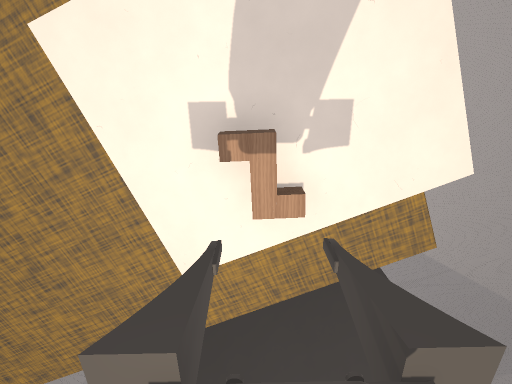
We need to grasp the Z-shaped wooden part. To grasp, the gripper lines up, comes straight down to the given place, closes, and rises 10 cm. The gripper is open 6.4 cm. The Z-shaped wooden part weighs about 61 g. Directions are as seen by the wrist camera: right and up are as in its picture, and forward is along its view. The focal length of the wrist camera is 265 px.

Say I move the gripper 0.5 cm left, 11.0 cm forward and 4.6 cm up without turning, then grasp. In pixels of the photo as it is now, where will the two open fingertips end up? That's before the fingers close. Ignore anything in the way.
[230, 179] and [291, 178]

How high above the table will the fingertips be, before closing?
1.9 cm

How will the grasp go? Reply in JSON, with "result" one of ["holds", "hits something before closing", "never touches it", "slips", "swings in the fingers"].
{"result": "holds"}
